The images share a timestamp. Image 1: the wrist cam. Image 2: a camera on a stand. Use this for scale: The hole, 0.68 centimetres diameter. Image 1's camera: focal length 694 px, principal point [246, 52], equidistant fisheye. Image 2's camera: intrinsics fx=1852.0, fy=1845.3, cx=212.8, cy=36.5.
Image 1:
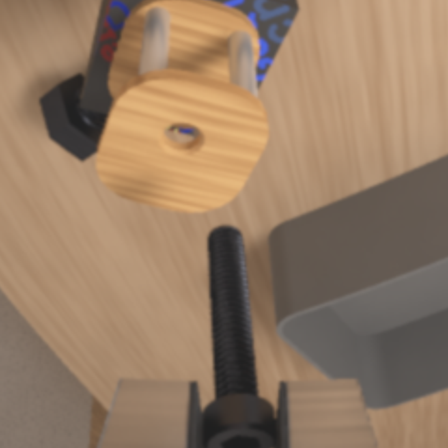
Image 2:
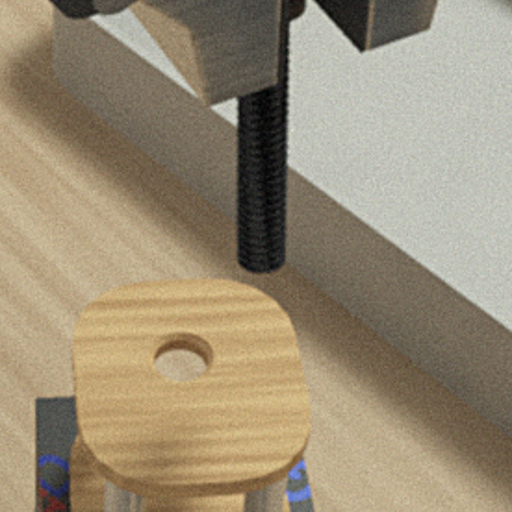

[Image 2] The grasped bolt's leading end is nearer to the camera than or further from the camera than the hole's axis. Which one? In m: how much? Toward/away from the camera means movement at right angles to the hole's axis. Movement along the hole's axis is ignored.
0.000 m
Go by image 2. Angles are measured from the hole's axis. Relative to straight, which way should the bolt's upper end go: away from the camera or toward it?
Its upper end should go toward the camera.
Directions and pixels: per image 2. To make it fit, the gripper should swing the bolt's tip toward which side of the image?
Left
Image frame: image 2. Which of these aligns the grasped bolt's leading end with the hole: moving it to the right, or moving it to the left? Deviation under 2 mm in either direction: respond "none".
Left
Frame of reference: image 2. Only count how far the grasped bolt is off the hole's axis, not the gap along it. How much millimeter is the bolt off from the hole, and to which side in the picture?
8 mm to the right
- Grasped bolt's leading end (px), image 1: [225, 237]
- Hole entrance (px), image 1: [181, 139]
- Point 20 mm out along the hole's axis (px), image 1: [179, 228]
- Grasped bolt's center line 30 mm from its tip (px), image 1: [236, 386]
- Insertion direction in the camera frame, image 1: [-0.05, -0.60, 0.80]
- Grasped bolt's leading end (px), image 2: [261, 260]
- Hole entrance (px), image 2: [181, 356]
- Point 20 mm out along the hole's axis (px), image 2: [190, 243]
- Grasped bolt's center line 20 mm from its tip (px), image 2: [262, 117]
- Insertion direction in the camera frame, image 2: [-0.06, 0.77, 0.63]
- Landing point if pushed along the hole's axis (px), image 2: [249, 364]
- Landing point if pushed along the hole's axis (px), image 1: [222, 156]
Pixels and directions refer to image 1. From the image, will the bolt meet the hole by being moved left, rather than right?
Yes
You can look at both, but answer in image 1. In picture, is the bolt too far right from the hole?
Yes
